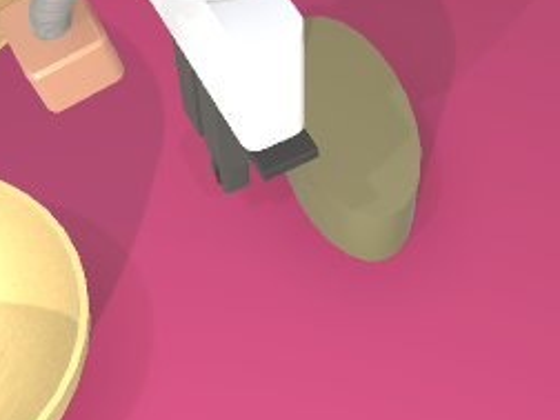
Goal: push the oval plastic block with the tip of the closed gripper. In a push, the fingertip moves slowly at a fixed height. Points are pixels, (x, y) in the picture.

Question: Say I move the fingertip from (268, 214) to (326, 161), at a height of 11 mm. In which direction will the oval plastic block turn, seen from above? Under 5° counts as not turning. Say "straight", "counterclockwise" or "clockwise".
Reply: straight
